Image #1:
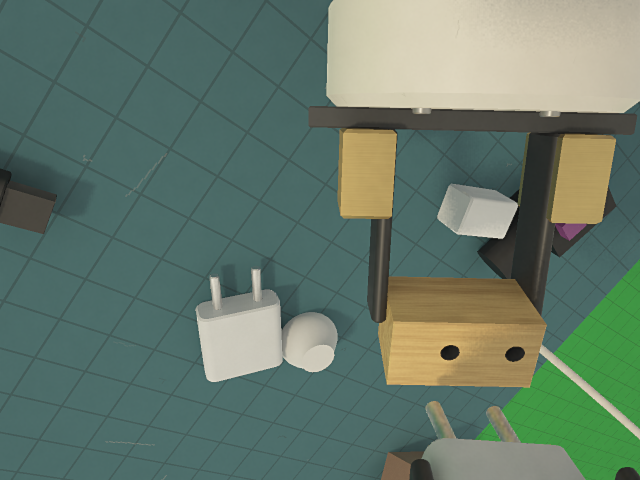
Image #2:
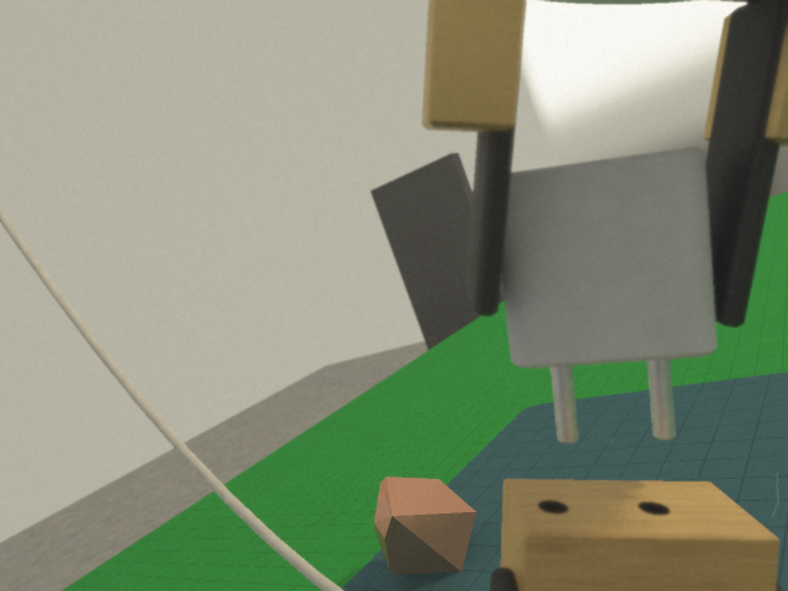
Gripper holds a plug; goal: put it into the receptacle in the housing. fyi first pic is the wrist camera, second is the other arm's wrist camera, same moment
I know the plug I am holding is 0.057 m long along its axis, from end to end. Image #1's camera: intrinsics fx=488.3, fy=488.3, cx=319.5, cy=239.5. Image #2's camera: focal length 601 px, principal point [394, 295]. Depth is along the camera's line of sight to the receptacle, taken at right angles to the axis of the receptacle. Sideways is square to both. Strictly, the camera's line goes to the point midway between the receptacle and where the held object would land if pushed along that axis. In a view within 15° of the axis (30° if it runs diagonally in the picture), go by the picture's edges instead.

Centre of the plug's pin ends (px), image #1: [462, 408]
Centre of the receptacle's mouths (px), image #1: [482, 353]
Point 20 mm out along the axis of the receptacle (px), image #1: [505, 404]
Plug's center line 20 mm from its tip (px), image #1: [494, 467]
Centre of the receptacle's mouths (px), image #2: [603, 507]
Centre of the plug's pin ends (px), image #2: [615, 439]
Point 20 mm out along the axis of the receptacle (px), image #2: [609, 404]
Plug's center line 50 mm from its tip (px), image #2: [594, 197]
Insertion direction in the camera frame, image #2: [-0.01, 0.99, 0.12]
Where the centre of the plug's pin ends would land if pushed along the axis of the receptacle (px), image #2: [613, 480]
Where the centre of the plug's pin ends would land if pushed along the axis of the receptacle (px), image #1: [455, 386]

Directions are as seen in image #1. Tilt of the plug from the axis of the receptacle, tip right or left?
Left

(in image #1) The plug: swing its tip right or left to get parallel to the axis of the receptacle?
Right

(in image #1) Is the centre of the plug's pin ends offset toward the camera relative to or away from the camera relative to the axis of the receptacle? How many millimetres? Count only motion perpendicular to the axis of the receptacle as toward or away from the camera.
Away, 8.7 mm

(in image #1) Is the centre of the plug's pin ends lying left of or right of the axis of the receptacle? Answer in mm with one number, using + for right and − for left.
-11.0

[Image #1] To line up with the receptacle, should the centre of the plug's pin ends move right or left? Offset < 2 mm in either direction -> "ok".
Right

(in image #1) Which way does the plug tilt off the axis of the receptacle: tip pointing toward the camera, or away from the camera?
Toward

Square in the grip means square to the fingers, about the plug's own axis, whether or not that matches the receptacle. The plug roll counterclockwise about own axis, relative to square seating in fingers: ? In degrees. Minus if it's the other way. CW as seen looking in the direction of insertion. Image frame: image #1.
-12

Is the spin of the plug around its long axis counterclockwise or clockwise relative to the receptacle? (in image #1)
Clockwise

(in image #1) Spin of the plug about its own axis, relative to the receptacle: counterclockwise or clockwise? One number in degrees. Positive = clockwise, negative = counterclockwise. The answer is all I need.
12

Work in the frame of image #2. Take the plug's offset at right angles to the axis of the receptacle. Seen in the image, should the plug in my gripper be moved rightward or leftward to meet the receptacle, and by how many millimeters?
Leftward, 1.5 mm

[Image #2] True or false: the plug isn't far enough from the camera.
False

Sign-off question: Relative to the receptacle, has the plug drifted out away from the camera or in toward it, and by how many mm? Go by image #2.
Out away from the camera, 13.9 mm
